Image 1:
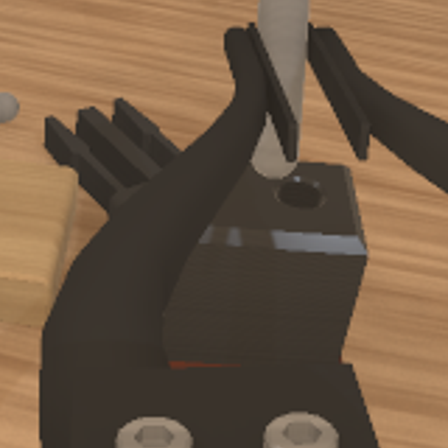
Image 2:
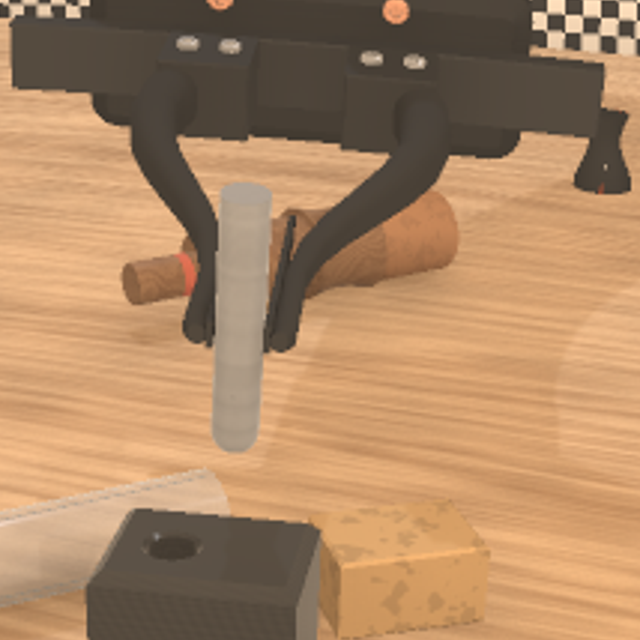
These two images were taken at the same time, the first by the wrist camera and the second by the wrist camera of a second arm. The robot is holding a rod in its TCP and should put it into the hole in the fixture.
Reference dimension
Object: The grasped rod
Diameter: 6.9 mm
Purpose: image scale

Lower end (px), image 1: [273, 175]
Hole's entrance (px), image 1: [300, 191]
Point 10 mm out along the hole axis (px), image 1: [311, 138]
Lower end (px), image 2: [234, 449]
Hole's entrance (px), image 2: [172, 545]
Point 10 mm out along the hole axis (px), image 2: [171, 481]
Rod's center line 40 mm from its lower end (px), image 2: [245, 194]
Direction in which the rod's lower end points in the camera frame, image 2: [0.03, 0.83, 0.55]
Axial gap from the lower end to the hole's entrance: 10 mm
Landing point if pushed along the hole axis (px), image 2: [233, 514]
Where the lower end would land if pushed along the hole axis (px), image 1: [262, 232]

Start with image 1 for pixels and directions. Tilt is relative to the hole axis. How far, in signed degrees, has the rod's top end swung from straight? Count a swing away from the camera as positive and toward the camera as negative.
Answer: +8.3°

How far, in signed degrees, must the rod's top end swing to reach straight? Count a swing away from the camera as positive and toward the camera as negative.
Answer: -8.3°

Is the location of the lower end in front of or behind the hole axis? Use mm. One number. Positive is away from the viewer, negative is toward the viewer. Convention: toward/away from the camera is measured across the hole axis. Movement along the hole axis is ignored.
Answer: -12

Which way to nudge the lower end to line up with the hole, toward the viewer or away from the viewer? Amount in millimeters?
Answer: Away, 12 mm

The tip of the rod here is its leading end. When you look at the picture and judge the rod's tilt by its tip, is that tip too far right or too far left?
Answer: The tip is too far right.
